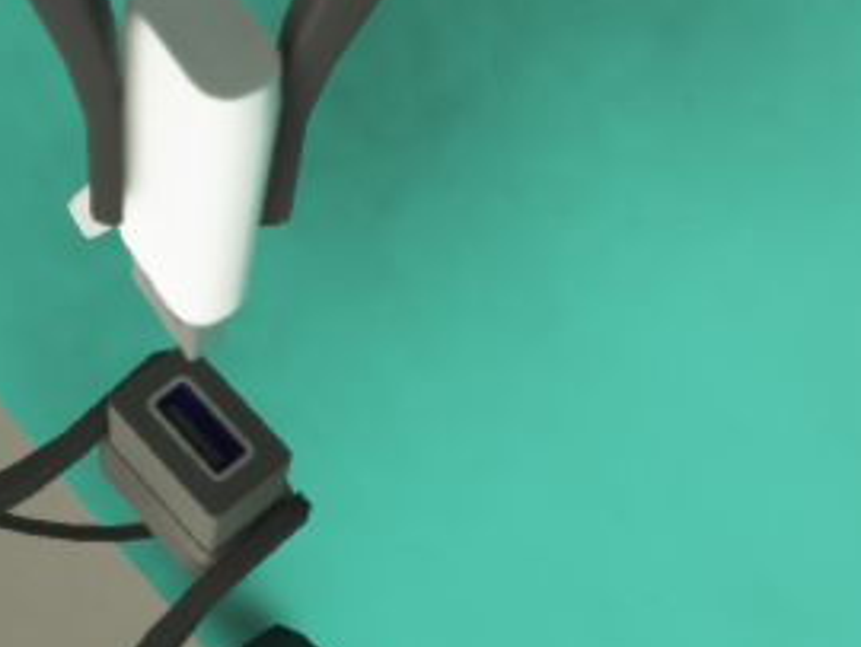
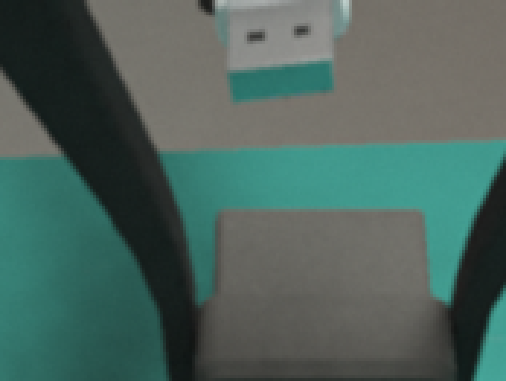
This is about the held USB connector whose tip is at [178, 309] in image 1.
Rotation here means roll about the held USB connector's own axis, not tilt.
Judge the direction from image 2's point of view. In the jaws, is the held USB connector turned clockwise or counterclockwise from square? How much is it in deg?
32° clockwise

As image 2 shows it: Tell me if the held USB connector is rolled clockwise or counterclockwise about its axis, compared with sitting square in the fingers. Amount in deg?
32° clockwise

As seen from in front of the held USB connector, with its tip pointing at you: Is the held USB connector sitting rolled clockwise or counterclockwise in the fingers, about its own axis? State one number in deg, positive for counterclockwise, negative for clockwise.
-32

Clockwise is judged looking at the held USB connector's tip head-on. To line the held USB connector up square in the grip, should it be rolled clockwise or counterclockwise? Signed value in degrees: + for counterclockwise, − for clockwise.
32
